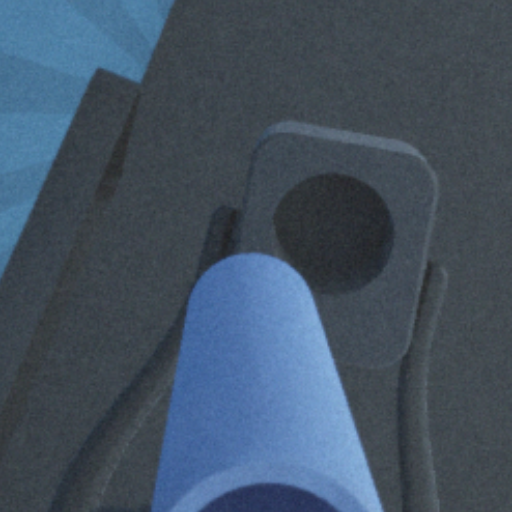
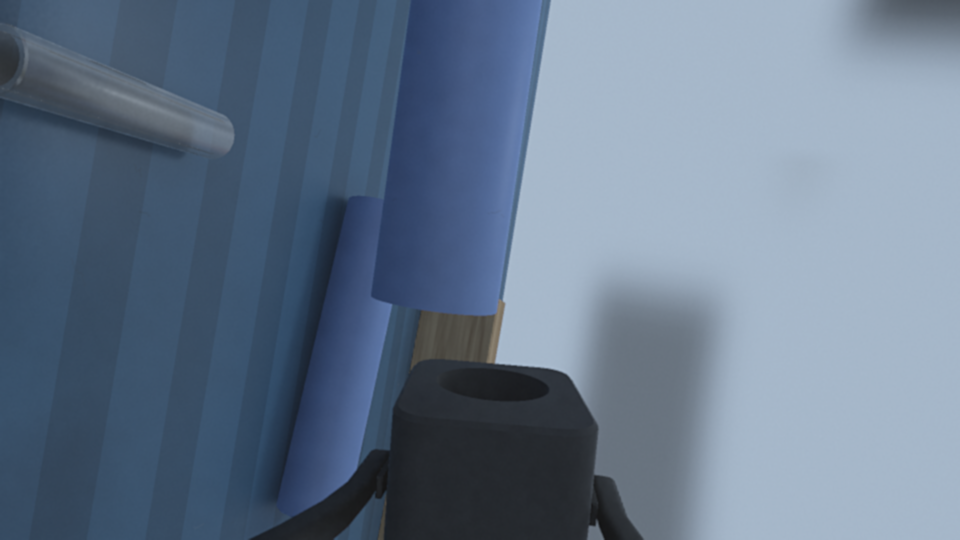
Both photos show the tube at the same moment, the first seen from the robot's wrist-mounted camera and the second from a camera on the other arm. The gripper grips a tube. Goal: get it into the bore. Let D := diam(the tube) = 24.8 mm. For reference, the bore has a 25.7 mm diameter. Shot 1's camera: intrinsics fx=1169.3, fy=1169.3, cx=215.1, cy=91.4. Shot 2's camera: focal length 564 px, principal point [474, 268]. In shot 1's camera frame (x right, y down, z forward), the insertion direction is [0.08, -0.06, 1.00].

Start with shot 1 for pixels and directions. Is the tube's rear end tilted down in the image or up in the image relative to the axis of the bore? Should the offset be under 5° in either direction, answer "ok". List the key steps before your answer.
Tip at [251, 317]
50 mm back along its center line: [256, 390]
If it were straight, that would be at [234, 398]
The difference has a component of 8.3 px up in the image
At about 6.52 px/mm, that's 8.3 / 6.52 = 1.3 mm
Its rear end leans asin(1.3 / 50) = 1° that way, so its tip points down in the image
Final answer: ok
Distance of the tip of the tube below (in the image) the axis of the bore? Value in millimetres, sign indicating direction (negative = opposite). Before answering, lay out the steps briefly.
Tip at [251, 317], bore at [332, 234]
Gap along the axis ≈ 19.4 mm
Pushed straight in, it lands at [255, 294]
Its miss has a component of 61.1 px down in the image
Scale that way ≈ 4.73 px/mm
Offset = 61.1 / 4.73 = 12.9 mm
Final answer: 12.9
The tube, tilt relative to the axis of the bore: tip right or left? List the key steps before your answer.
Tip at [251, 317]
50 mm back along its center line: [256, 390]
If it were straight, that would be at [234, 398]
The difference has a component of 21.7 px right
At about 6.62 px/mm, that's 21.7 / 6.62 = 3.3 mm
Its rear end leans asin(3.3 / 50) = 4° that way, so its tip points left
Final answer: left
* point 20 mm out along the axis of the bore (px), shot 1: [334, 252]
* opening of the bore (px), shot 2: [492, 383]
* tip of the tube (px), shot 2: [434, 303]
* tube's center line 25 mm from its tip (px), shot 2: [451, 176]
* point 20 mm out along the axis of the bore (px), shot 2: [500, 295]
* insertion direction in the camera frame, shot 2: [-0.08, 0.99, 0.08]
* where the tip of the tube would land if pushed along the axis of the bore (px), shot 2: [426, 399]
